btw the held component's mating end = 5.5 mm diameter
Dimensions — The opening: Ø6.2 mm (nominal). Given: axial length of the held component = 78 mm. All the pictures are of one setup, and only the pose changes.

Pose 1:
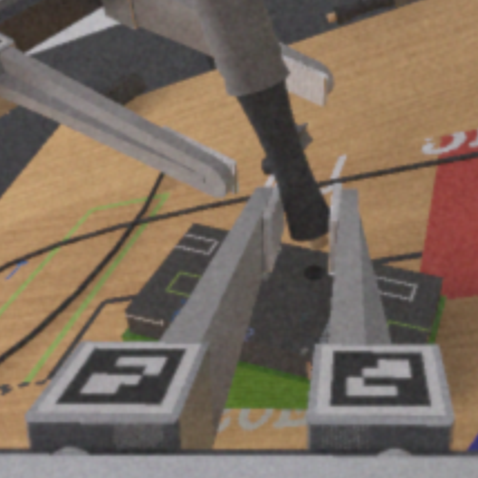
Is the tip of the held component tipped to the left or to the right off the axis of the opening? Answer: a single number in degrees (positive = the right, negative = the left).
17

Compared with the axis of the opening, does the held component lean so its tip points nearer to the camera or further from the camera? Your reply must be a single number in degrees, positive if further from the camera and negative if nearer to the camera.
-12

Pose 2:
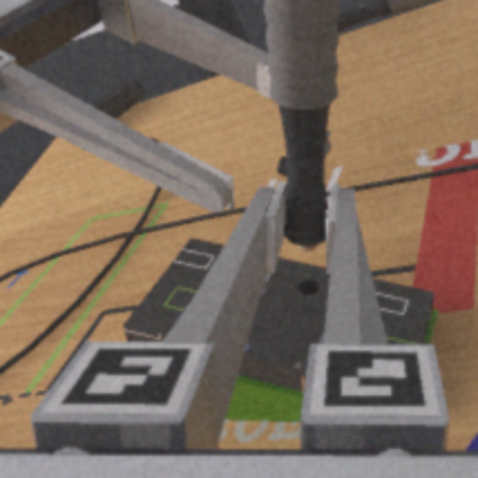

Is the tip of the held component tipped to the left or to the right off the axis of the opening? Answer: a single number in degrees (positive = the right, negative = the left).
0

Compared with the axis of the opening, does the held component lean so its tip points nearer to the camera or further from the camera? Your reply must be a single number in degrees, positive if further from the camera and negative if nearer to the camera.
0

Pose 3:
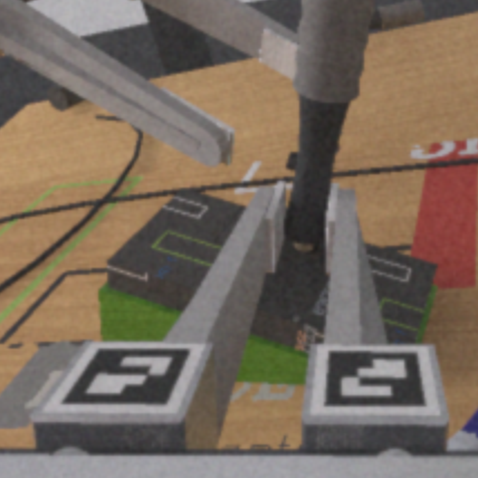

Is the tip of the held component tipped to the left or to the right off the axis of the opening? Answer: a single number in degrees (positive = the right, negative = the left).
0

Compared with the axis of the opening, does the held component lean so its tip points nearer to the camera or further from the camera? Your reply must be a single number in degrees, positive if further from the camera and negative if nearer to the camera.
0

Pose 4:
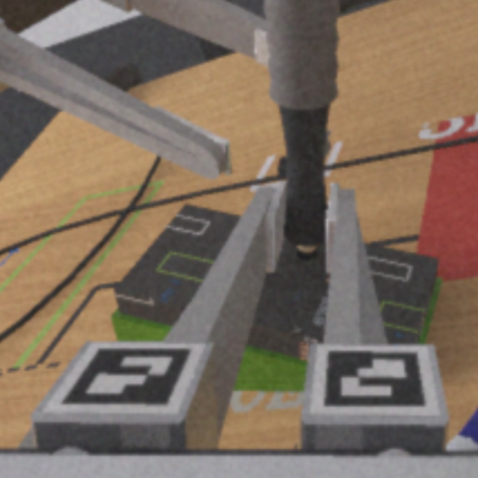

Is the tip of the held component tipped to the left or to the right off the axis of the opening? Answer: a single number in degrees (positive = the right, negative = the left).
0

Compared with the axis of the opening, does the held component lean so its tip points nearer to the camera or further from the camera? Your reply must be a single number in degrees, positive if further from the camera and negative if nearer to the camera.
0

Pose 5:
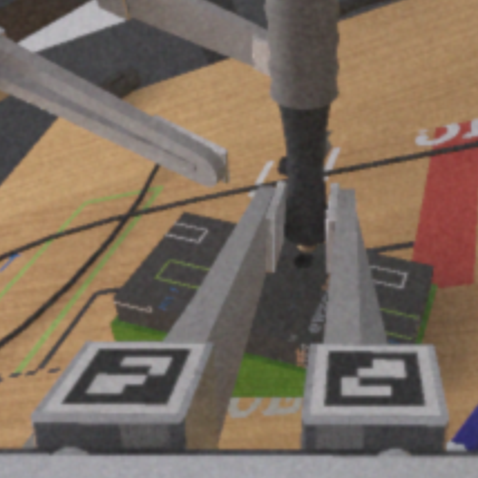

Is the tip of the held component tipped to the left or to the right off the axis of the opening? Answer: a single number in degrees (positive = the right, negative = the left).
0

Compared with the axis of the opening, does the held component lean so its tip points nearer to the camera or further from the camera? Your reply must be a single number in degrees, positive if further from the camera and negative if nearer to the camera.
0

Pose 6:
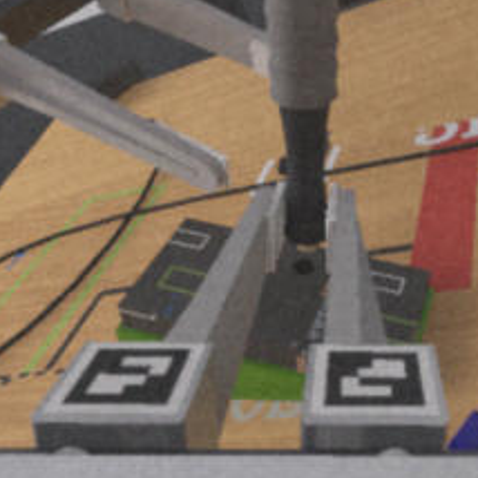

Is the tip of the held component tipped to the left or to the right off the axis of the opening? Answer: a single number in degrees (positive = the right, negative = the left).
-1

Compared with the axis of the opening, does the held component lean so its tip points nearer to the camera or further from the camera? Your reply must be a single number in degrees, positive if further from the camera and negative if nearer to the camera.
-2

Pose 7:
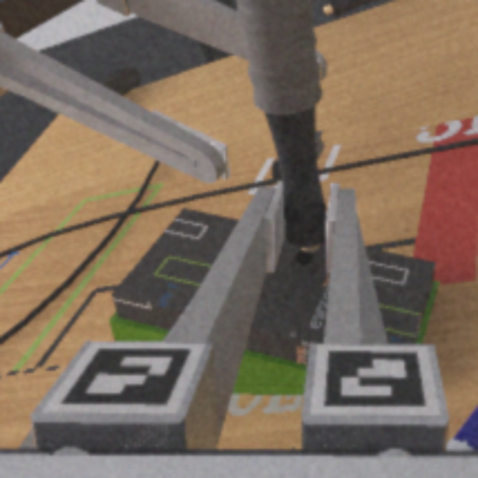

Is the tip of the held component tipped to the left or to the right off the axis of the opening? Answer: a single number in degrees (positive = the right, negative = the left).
5

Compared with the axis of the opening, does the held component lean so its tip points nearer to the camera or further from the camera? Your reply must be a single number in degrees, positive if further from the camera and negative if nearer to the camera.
1

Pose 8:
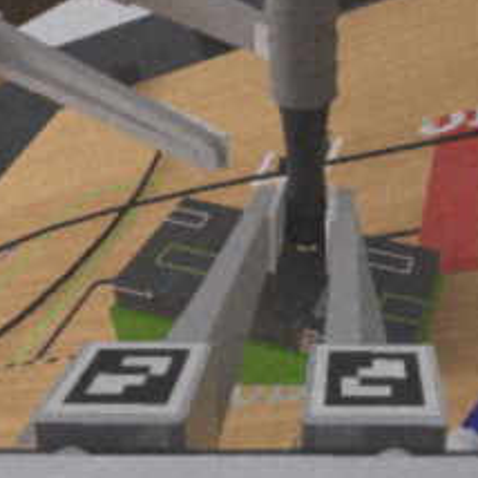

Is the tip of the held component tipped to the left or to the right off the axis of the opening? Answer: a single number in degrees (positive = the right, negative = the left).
0

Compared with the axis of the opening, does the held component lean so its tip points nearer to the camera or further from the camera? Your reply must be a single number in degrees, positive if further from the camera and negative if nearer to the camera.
0
